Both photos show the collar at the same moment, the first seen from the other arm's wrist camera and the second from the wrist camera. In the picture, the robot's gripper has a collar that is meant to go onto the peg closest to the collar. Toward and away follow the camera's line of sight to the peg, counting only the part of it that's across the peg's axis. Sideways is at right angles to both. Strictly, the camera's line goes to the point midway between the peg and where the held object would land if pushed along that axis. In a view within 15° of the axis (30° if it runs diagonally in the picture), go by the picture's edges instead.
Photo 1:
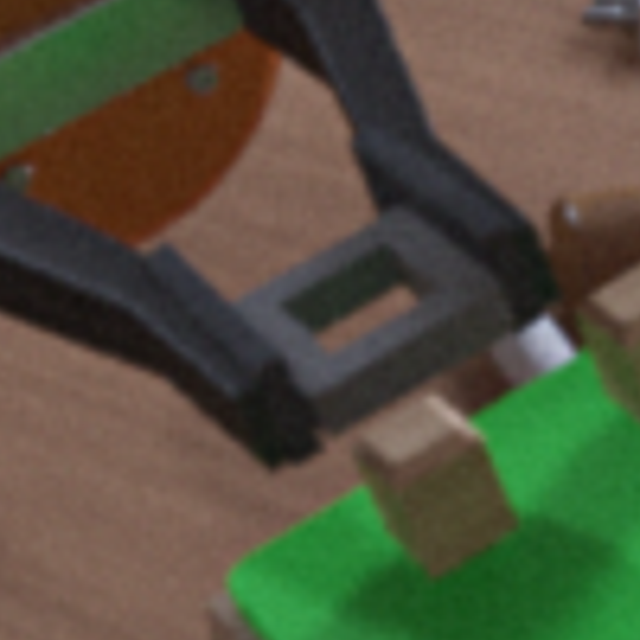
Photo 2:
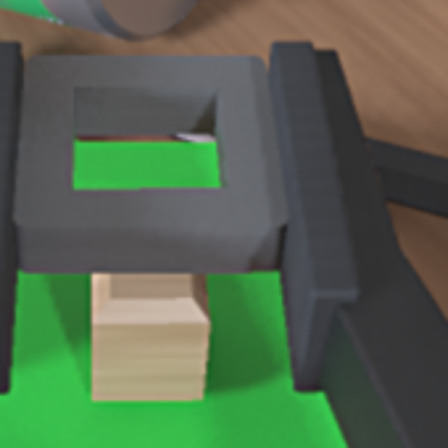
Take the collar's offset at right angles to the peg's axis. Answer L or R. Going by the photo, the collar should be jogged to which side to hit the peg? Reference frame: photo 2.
R
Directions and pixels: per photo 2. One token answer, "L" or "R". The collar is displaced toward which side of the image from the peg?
L
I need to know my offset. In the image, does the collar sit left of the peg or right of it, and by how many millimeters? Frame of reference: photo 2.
Left of it, 0.7 mm
